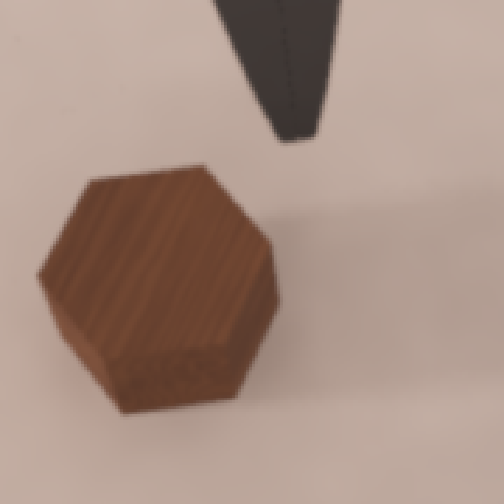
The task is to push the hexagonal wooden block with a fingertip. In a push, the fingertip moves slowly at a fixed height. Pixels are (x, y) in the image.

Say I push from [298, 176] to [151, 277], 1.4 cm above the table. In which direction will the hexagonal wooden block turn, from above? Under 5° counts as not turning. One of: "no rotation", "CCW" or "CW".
CCW
